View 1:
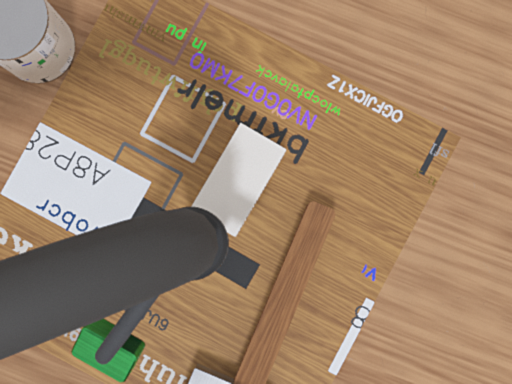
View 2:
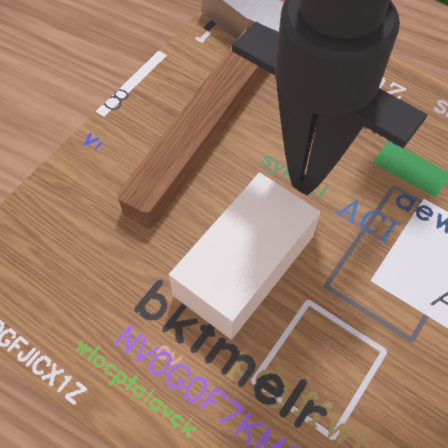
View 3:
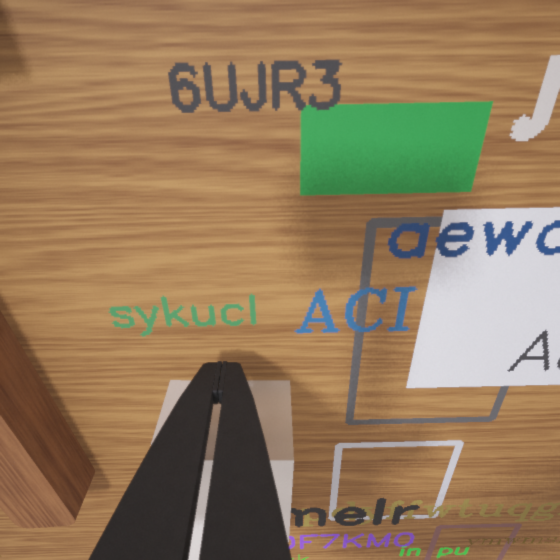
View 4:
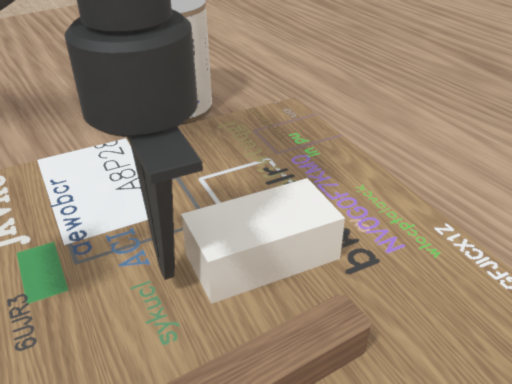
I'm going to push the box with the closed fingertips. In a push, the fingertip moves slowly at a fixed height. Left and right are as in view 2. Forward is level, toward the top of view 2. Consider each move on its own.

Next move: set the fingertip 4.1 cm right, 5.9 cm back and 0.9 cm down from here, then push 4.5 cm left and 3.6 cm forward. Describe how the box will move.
It slides, and turns counterclockwise by about 25° (seen from above).

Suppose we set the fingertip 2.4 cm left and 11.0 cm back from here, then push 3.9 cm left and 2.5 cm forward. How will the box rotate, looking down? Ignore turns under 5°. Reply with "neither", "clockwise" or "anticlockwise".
clockwise

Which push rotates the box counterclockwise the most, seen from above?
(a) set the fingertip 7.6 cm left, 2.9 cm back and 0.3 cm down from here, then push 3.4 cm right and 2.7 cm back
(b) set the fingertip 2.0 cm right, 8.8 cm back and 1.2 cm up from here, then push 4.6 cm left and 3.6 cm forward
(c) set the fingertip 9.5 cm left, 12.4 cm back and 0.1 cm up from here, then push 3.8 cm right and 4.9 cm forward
(b)

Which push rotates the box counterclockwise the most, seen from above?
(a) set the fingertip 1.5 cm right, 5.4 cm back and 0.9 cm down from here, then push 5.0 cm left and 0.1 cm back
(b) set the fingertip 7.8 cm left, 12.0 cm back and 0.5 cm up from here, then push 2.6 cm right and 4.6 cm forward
(a)

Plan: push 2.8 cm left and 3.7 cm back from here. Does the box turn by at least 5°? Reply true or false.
false

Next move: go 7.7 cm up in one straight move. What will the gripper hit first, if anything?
Nothing

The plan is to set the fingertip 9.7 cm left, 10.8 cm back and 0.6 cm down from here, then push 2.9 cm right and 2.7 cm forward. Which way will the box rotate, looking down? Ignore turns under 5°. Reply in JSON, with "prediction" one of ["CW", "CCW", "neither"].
{"prediction": "neither"}

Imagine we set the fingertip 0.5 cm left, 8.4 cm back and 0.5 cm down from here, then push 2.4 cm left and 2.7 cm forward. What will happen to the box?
It slides, and turns counterclockwise by about 10° (seen from above).

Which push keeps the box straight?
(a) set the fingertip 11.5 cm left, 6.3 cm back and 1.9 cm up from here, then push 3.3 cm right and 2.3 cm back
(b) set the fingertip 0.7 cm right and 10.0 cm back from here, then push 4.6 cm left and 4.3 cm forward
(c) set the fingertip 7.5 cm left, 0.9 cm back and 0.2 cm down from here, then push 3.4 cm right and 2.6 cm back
(b)

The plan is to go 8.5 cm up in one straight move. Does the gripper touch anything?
No

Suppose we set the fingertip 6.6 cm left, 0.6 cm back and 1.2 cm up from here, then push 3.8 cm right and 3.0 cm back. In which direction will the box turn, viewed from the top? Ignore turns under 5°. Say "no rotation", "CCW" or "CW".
CW

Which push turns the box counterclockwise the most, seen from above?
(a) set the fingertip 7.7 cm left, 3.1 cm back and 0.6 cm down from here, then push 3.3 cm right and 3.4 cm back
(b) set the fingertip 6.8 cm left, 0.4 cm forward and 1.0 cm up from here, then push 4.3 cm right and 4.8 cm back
(a)

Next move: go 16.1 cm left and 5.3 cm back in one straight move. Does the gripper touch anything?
Yes
